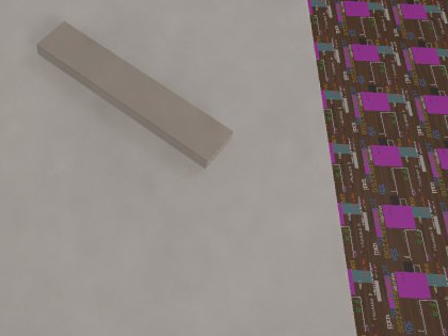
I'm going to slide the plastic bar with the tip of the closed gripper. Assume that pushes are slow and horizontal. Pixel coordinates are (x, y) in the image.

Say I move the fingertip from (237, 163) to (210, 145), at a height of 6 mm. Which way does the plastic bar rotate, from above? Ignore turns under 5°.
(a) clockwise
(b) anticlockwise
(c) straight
c
